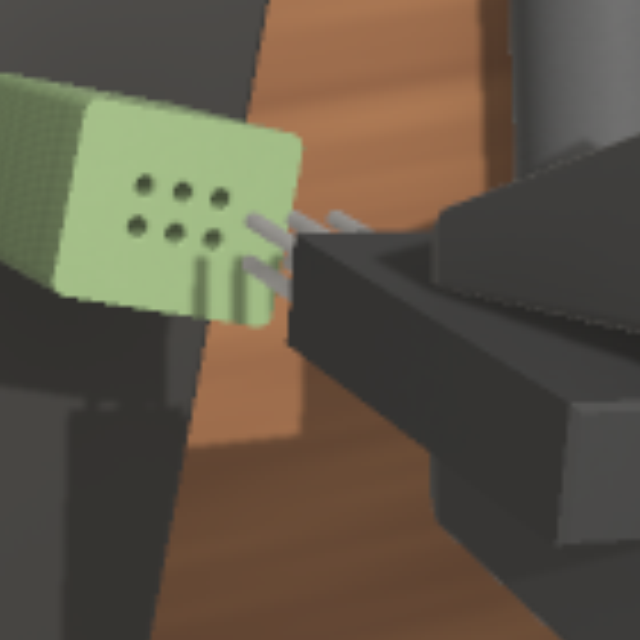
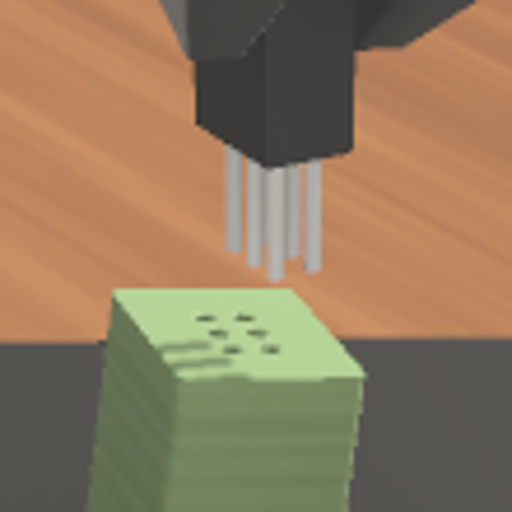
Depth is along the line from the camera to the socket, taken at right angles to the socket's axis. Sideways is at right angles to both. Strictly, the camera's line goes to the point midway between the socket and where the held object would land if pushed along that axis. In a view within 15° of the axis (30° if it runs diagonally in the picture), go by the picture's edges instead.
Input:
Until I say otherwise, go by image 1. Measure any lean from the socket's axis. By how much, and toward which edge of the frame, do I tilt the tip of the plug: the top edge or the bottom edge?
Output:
7° toward the bottom edge
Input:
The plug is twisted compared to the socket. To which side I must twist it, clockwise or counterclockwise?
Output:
Clockwise
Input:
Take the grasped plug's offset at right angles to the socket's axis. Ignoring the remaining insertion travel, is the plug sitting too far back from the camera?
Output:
Yes.
